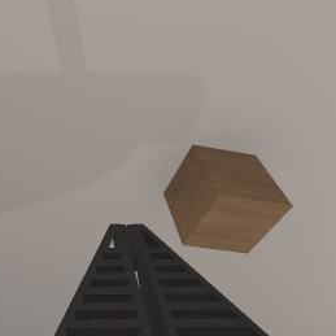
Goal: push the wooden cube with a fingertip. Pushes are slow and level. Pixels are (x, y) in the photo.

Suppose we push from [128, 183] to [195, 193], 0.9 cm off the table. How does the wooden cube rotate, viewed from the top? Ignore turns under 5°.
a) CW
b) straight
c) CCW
c
